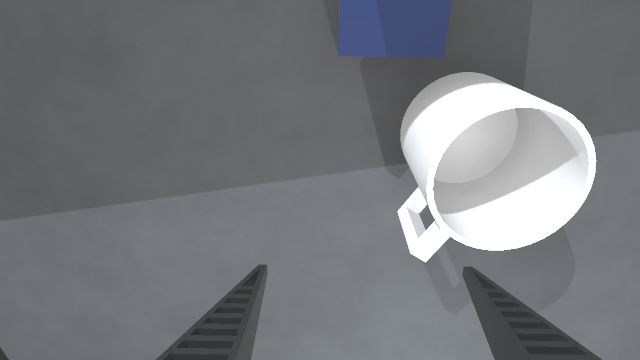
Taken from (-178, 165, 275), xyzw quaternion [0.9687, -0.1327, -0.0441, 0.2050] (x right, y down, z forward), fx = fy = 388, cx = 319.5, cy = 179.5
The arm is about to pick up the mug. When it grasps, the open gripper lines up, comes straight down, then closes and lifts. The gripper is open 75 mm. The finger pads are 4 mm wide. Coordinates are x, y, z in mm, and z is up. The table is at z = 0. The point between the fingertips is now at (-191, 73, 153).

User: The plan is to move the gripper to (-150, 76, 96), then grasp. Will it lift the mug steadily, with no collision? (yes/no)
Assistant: no

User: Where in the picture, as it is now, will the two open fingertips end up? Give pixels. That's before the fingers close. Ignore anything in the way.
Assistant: (359, 177) and (510, 178)

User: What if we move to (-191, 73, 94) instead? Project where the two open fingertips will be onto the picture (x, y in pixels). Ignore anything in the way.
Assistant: (284, 199) and (428, 200)

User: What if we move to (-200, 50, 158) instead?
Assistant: (261, 327) and (449, 330)
